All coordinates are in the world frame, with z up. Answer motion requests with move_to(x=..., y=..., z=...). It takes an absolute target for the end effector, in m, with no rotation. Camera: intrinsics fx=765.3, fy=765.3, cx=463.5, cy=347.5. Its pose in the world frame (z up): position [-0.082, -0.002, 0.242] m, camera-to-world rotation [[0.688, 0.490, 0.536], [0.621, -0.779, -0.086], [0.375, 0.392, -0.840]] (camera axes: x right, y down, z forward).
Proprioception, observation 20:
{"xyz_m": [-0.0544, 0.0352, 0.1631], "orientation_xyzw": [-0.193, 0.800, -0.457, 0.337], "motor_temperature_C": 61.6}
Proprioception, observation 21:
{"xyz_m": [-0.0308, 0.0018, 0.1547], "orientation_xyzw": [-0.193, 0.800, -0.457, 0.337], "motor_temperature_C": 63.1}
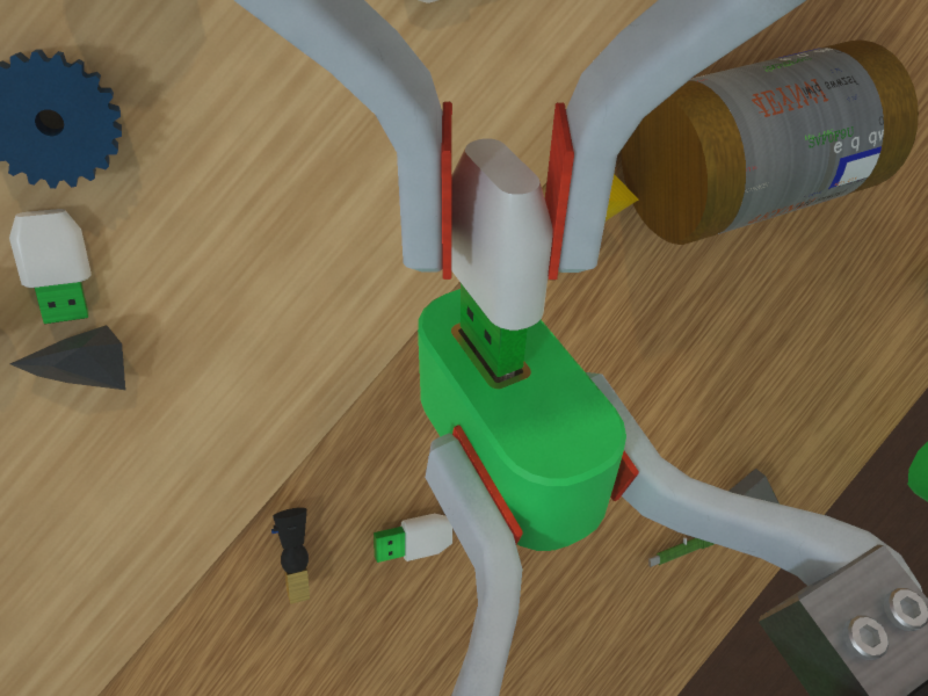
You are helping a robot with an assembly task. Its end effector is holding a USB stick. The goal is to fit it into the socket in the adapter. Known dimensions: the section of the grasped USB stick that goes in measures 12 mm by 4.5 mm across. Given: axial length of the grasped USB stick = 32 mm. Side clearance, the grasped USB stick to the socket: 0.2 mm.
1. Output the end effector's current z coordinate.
0.1547 m
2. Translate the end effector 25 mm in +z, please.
move_to(x=-0.0308, y=0.0018, z=0.1797)
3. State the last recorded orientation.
[-0.193, 0.800, -0.457, 0.337]
